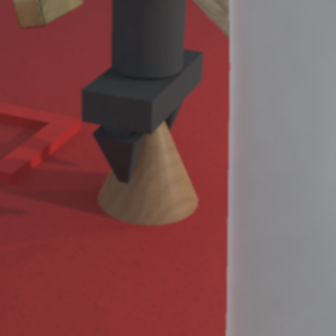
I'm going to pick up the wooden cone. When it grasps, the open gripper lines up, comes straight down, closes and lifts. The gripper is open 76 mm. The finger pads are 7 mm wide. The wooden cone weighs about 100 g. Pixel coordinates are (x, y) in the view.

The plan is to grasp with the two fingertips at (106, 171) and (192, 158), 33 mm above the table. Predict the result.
It's held firmly, and lifts cleanly.
